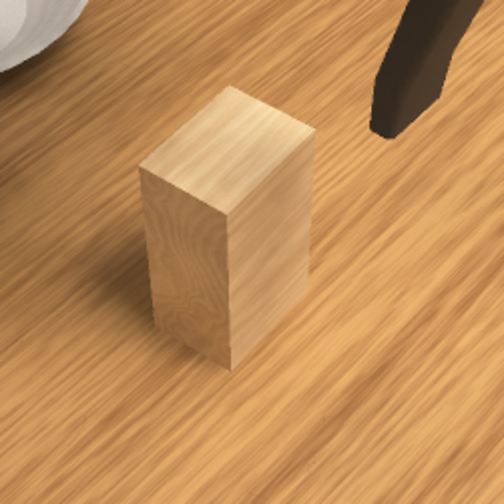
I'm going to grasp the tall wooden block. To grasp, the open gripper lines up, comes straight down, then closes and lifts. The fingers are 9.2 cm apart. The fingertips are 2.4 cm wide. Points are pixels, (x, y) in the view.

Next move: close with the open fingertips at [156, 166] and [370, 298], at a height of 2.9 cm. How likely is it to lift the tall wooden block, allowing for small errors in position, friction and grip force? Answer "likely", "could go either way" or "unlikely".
likely
